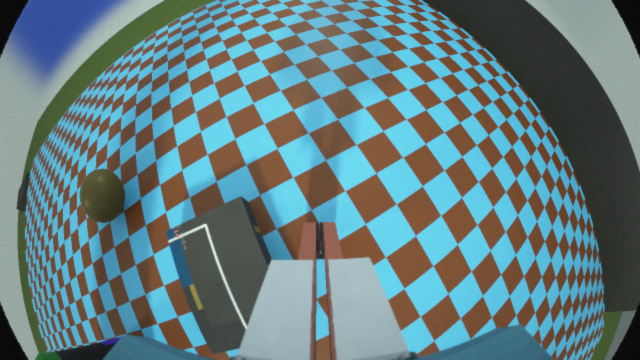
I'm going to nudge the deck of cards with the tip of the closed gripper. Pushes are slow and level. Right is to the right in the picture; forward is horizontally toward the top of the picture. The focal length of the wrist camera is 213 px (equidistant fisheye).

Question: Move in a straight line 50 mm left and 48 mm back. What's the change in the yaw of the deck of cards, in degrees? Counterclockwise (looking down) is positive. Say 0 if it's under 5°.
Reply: -34

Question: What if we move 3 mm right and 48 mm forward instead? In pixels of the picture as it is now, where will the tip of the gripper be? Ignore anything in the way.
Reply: [324, 162]

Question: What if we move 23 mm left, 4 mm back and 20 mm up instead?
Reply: [278, 233]
